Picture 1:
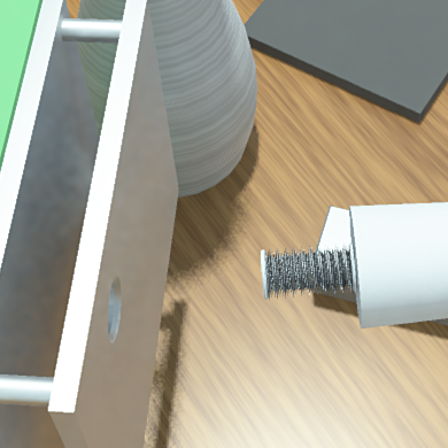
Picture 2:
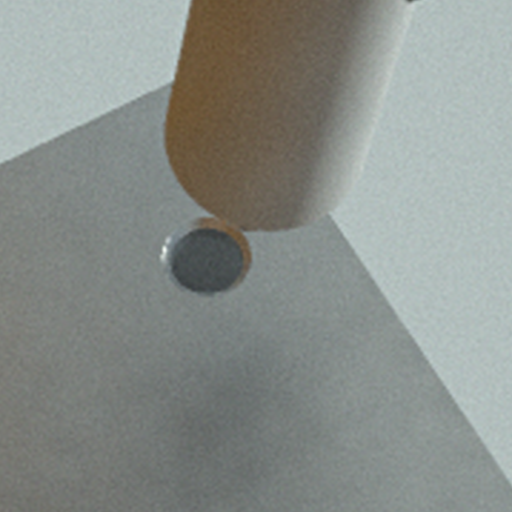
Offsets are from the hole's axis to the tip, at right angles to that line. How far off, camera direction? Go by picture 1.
1.3 mm too far from the camera.
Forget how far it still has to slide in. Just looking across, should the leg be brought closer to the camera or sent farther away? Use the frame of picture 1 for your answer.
closer
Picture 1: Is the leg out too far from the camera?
Yes
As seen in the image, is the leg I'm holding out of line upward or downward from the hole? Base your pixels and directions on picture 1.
upward
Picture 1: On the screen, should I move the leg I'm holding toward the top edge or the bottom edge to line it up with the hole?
bottom
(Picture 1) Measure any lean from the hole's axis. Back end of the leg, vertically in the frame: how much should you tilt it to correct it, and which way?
8°, down
